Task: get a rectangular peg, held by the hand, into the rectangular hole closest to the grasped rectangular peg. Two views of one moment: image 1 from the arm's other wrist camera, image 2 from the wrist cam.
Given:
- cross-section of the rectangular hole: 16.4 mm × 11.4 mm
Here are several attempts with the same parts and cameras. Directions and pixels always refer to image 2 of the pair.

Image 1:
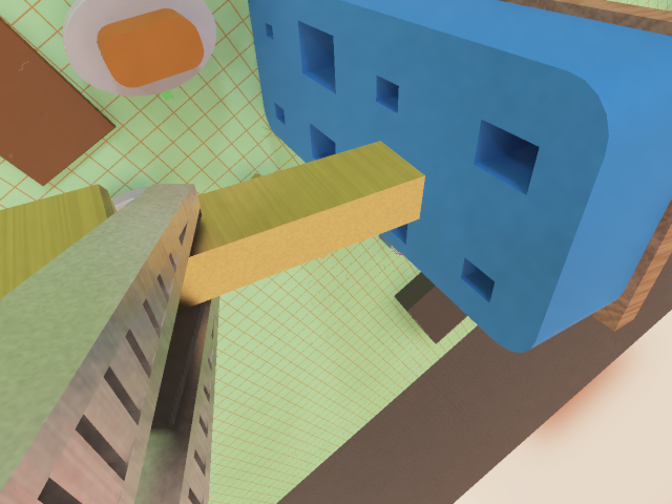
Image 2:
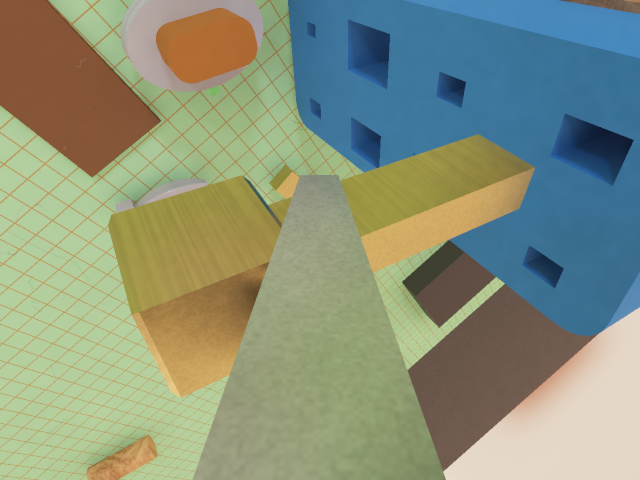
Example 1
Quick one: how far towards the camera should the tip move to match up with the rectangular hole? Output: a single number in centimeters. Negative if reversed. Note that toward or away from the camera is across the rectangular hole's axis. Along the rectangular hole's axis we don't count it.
0.12

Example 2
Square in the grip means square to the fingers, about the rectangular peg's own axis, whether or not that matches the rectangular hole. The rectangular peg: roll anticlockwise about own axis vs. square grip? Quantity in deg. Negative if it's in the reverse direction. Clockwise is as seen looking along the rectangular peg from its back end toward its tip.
2

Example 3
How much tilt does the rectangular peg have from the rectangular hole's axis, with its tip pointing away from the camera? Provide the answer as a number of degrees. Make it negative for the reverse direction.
0
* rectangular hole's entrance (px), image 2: (588, 148)
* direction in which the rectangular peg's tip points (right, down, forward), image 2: [0.88, -0.33, 0.35]
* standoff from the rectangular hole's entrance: 2.58 cm

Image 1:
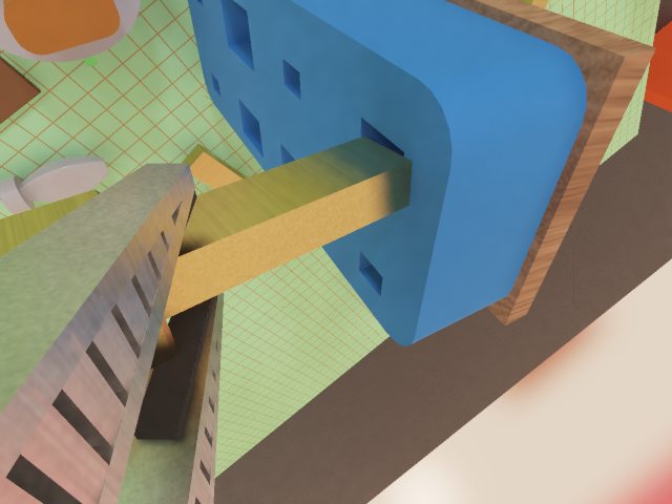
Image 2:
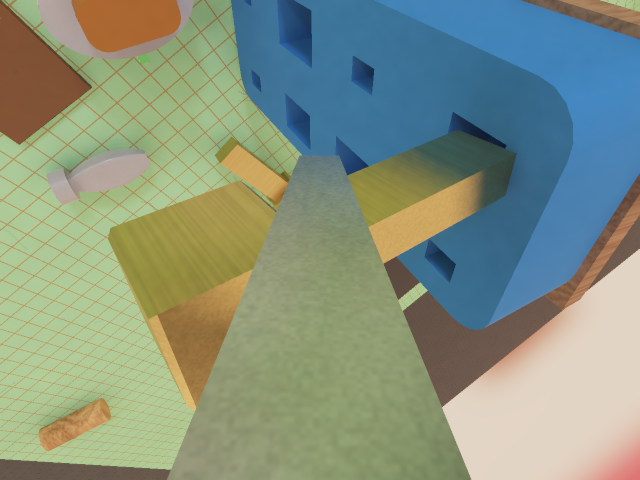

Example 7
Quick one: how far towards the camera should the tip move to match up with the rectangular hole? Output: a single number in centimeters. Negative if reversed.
-0.29

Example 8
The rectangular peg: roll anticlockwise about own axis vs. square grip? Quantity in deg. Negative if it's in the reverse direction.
6

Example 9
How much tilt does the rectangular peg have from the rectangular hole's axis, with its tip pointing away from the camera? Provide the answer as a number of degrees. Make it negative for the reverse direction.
6
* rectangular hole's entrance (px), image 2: (471, 149)
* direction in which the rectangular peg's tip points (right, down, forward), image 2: [0.81, -0.39, 0.43]
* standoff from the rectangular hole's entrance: 0.13 cm

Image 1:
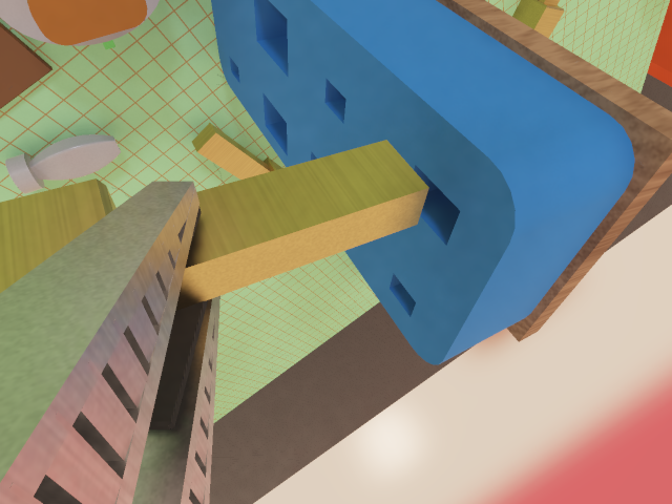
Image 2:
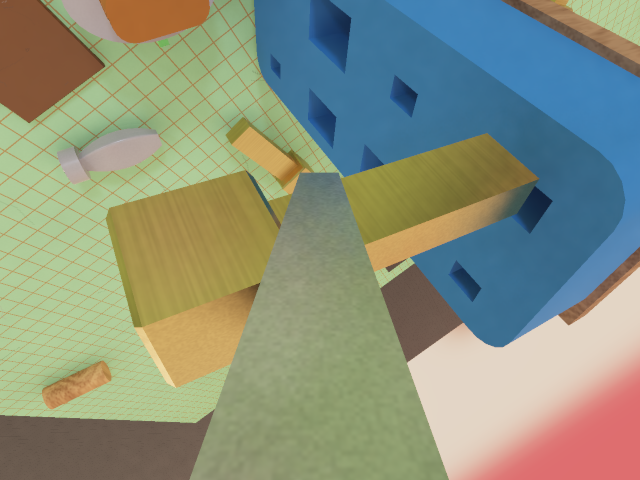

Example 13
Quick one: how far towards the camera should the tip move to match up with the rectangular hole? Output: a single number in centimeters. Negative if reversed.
-0.97

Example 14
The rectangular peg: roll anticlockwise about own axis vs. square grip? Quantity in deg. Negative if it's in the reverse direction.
-8

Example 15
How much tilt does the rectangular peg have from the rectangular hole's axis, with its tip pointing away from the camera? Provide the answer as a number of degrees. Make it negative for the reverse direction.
-1
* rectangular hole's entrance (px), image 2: (514, 195)
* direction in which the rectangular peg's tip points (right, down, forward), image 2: [0.89, -0.31, 0.33]
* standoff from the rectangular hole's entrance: 1.05 cm

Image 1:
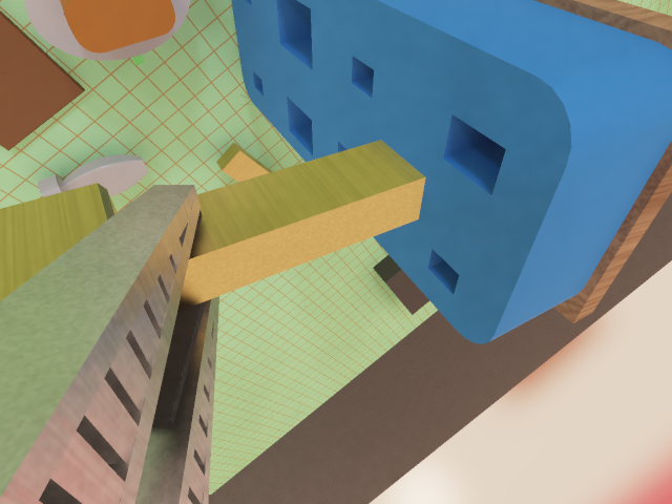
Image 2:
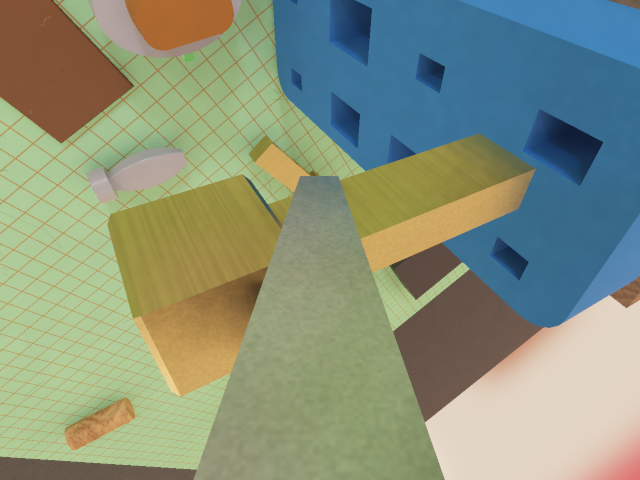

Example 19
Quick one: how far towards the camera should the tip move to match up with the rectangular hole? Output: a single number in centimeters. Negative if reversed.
0.00

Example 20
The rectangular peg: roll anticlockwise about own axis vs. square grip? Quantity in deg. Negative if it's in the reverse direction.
0

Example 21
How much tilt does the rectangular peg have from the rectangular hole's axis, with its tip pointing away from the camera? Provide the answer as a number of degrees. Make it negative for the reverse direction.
0
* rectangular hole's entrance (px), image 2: (559, 147)
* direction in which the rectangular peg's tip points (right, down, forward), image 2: [0.88, -0.33, 0.35]
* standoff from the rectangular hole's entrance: 1.90 cm

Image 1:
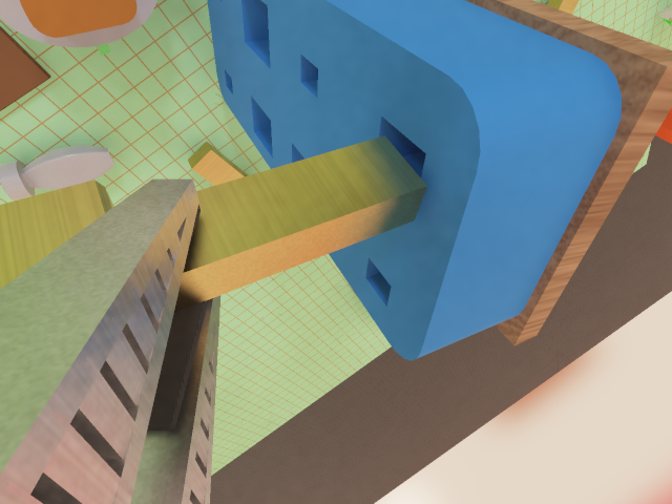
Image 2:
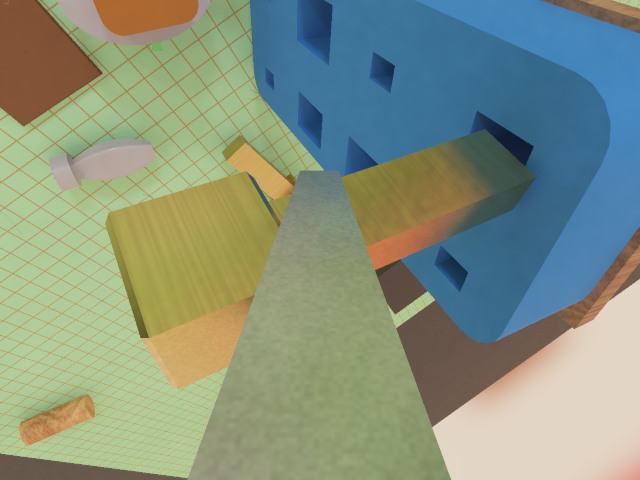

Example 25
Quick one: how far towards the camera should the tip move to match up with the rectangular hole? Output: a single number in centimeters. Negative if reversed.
-0.19

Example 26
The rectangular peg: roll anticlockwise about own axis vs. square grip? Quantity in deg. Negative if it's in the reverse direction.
-11

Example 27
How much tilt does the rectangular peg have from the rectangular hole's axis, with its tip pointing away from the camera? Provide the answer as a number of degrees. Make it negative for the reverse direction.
0
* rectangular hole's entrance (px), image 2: (494, 151)
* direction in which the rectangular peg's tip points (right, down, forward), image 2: [0.88, -0.33, 0.35]
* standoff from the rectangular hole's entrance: 0.20 cm

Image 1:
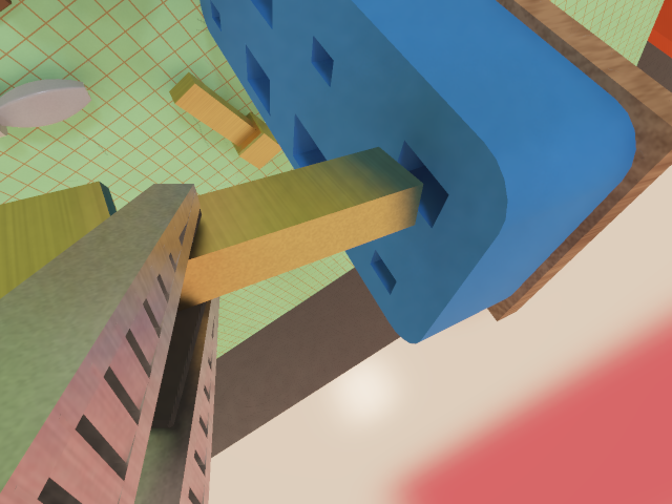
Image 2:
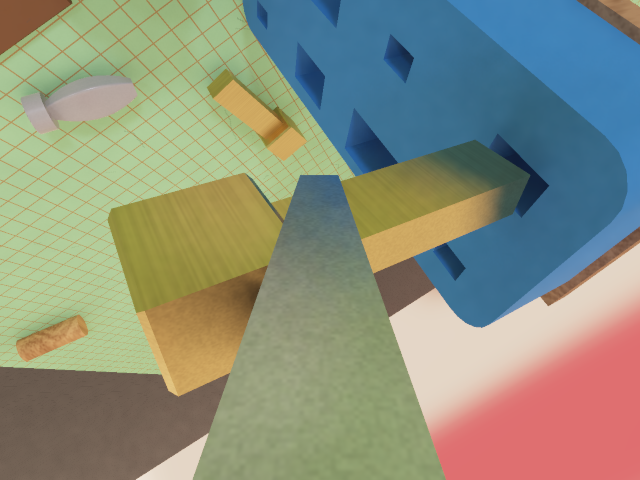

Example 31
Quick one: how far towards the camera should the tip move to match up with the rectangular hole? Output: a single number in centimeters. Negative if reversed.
-0.19

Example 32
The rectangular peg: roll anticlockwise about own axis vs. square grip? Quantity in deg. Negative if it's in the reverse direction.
0

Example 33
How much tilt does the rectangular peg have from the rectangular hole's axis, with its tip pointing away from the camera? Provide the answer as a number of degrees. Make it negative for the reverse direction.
3
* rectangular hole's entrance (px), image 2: (509, 176)
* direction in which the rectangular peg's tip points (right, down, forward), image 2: [0.87, -0.31, 0.39]
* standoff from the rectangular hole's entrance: 0.61 cm
